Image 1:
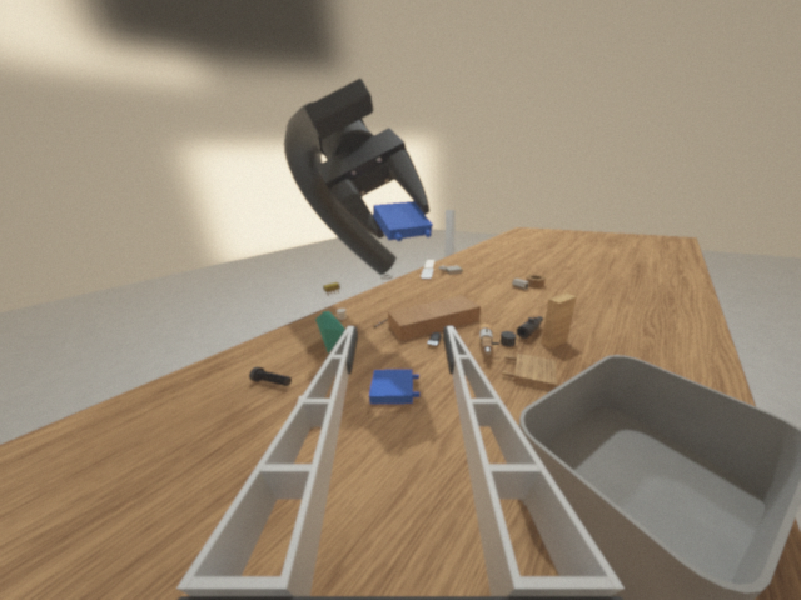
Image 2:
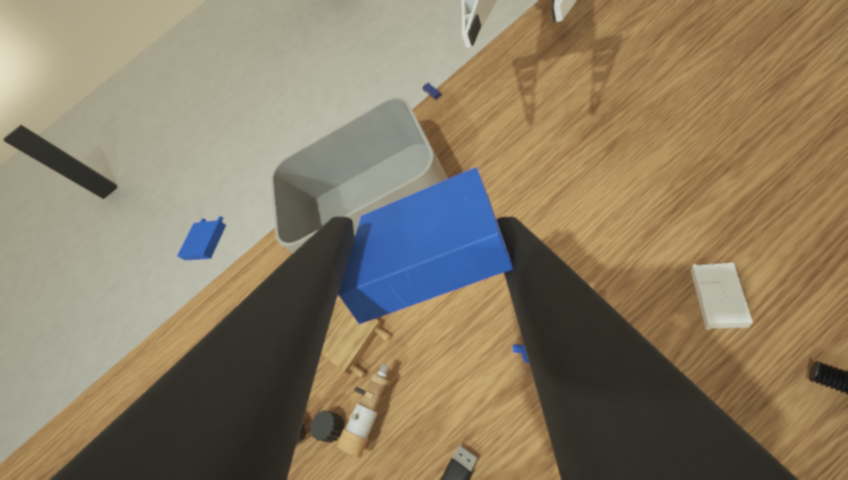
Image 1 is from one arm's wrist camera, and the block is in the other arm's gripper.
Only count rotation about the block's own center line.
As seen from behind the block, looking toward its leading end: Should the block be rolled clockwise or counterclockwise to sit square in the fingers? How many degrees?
24° clockwise
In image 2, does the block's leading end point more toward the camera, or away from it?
away
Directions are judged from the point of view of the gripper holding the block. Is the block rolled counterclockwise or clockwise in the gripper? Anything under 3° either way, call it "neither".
counterclockwise
